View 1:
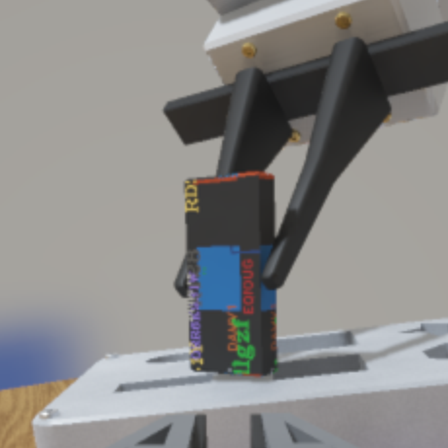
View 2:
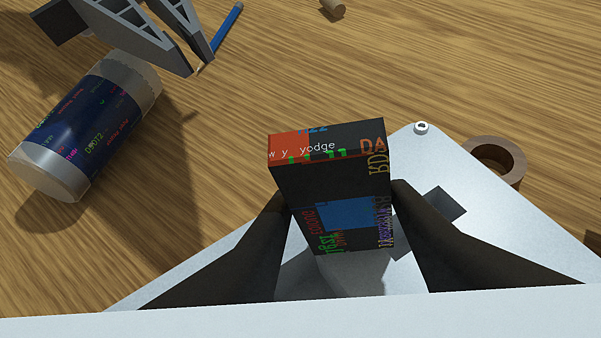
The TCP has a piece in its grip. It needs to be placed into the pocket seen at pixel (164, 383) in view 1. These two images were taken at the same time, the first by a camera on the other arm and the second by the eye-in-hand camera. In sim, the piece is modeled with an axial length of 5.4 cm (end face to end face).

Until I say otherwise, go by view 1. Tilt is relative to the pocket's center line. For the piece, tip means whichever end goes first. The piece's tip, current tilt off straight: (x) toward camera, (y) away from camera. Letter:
x
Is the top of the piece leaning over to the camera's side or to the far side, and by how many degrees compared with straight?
To the far side, 2 degrees.
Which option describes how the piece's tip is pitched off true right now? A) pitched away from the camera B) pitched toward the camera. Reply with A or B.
B
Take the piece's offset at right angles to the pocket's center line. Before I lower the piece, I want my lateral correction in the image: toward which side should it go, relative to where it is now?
The left.
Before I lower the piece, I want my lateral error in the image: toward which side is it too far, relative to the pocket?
The right.
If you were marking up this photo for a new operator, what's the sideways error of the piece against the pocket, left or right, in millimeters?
Right, 20 mm
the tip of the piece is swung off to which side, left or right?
left
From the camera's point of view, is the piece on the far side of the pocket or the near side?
The near side
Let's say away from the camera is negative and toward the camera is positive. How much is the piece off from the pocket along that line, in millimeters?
+8 mm
